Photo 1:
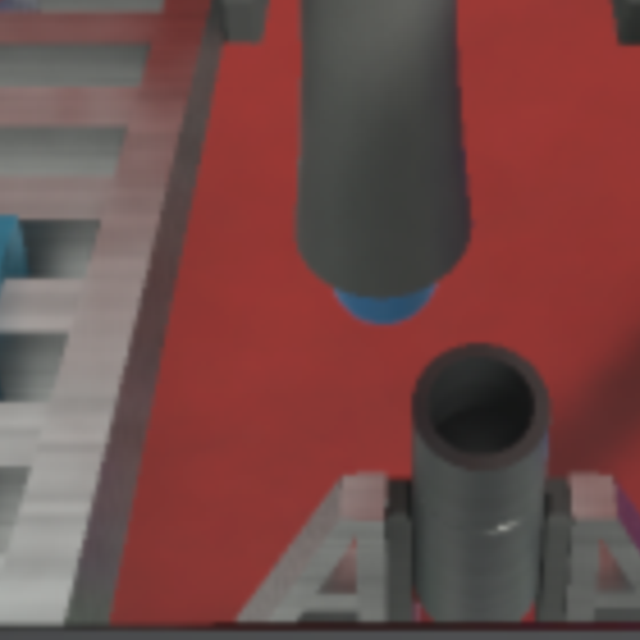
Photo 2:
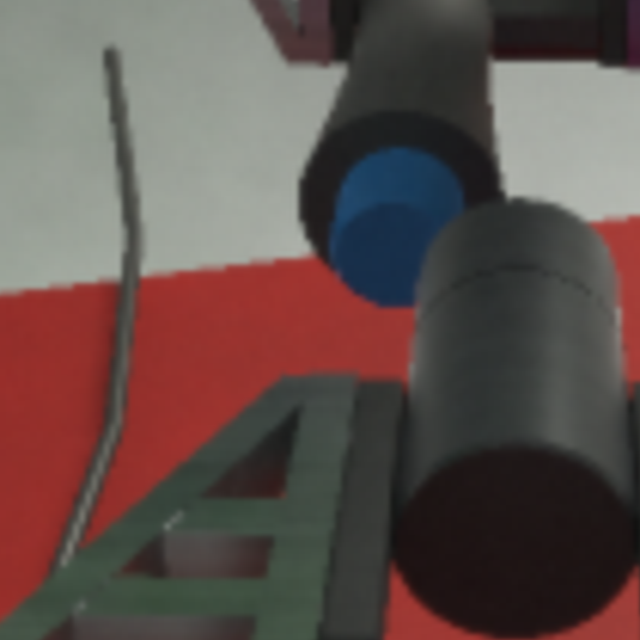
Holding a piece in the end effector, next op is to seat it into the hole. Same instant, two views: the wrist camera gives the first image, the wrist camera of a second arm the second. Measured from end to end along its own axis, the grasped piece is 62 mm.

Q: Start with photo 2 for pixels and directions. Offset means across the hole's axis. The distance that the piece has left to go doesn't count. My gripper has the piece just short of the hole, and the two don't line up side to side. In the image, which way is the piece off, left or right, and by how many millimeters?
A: Left, 7.6 mm

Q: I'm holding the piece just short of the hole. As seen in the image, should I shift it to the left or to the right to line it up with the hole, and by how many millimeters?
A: To the right, 7.6 mm

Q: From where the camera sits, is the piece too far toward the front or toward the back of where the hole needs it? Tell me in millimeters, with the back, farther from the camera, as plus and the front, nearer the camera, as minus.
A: +4.2 mm

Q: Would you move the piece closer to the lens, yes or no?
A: Yes

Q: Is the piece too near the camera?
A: No
